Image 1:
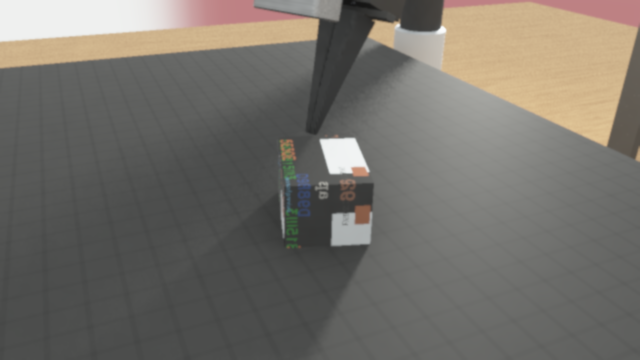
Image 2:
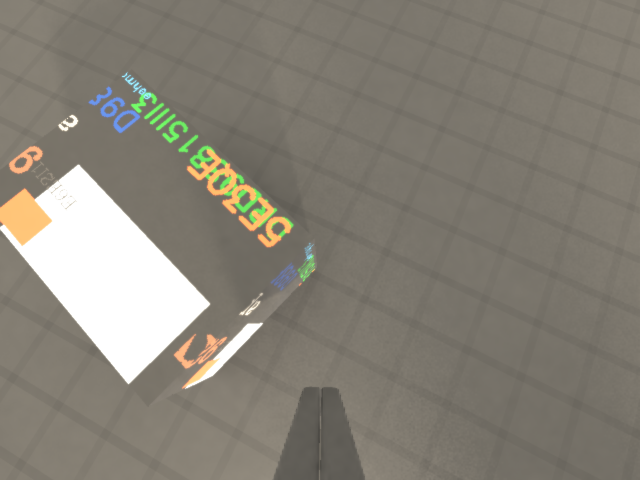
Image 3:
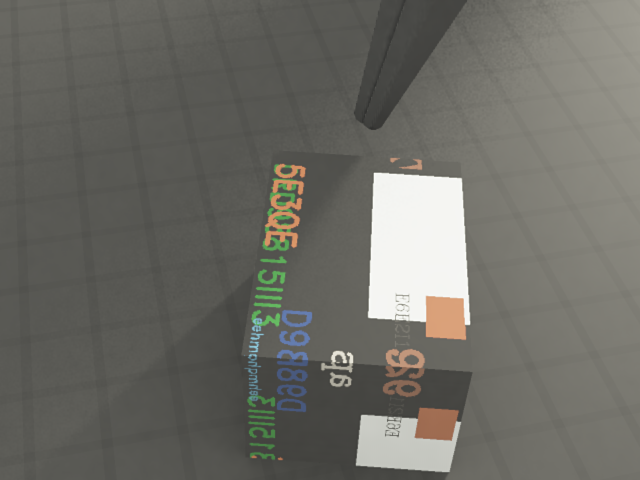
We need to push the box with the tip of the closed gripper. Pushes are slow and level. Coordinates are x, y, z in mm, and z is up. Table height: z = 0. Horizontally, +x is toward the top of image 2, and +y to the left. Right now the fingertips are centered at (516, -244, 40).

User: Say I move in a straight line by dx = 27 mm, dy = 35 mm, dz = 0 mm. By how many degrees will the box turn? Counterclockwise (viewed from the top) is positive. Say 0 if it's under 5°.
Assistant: 0

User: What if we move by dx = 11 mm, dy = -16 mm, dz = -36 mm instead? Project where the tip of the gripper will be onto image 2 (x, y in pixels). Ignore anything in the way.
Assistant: (359, 347)
